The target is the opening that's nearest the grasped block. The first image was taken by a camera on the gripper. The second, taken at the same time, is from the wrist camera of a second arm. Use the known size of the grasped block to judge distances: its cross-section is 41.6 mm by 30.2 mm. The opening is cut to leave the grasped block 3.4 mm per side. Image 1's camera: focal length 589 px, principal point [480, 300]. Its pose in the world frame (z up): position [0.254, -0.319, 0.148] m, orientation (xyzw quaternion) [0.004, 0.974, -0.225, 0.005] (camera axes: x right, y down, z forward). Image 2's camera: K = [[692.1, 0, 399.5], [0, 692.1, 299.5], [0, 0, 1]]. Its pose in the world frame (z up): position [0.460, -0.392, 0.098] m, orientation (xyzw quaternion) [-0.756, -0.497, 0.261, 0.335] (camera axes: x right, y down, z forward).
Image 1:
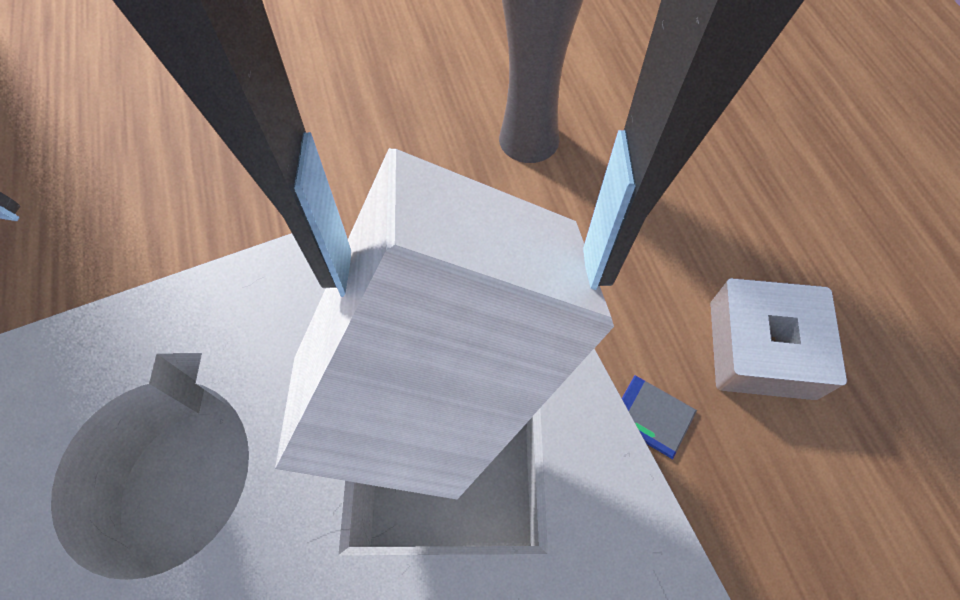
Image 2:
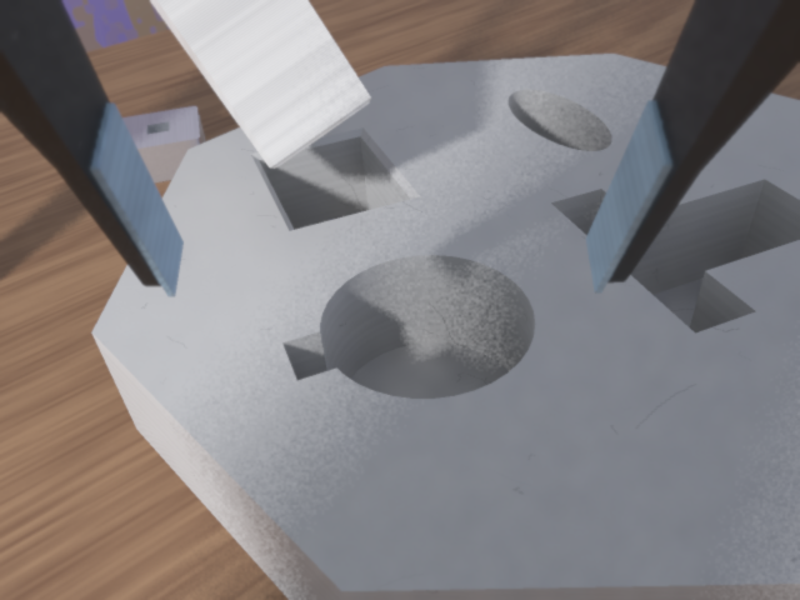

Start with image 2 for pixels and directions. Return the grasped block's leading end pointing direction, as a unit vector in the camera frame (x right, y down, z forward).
[0.55, 0.79, 0.26]
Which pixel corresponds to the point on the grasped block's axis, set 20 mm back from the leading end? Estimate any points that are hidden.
[275, 77]
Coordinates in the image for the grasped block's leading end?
[317, 138]
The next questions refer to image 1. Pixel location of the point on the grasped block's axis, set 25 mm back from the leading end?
[414, 364]
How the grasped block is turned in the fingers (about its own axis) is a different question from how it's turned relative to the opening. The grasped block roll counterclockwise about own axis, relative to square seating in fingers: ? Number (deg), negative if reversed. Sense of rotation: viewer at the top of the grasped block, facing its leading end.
5
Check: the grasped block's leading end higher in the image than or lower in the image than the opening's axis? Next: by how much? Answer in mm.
5.9 mm higher
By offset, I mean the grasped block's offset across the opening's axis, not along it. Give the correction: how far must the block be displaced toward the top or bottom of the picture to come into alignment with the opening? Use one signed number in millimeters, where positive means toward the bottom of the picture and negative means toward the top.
+5.9 mm
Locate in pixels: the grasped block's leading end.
[372, 429]
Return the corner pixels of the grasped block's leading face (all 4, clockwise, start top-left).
[296, 364], [444, 399], [451, 497], [279, 467]
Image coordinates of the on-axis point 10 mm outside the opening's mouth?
[442, 463]
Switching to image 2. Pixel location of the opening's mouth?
[330, 173]
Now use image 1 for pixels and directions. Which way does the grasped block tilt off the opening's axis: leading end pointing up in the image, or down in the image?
Down
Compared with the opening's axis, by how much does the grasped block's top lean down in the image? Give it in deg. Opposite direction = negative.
-21
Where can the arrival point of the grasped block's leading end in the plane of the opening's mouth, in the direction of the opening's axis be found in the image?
[386, 448]
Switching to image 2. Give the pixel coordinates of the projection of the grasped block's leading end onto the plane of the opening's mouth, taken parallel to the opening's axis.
[326, 201]
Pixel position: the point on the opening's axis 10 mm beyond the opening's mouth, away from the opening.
[326, 145]
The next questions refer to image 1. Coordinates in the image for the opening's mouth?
[444, 470]
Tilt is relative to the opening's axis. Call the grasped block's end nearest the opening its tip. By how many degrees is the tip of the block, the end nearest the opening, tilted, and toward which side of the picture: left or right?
28° to the left
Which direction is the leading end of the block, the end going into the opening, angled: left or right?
left
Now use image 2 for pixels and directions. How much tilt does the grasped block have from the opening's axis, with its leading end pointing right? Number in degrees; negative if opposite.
27
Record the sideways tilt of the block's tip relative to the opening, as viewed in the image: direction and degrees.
Right, 27°
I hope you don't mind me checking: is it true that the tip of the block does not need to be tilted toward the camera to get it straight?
Yes
